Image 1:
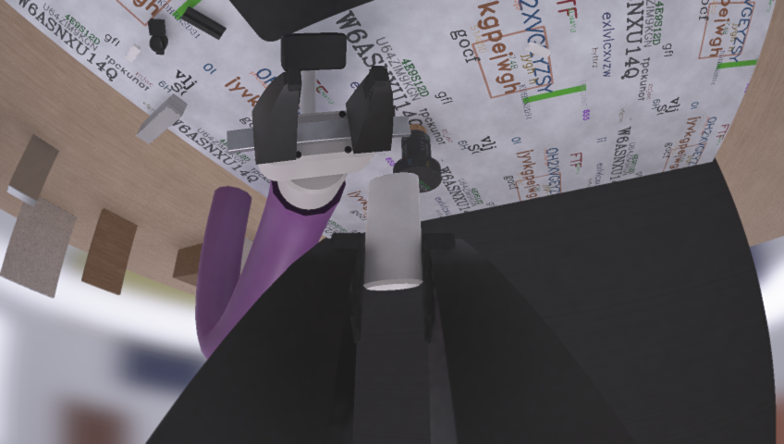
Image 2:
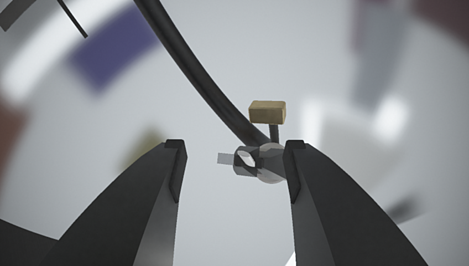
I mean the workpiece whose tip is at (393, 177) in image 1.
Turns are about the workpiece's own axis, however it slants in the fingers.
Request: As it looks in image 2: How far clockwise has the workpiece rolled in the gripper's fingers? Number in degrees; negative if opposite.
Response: 13
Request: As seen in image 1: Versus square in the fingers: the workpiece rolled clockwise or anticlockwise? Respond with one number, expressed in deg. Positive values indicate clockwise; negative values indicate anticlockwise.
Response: -13
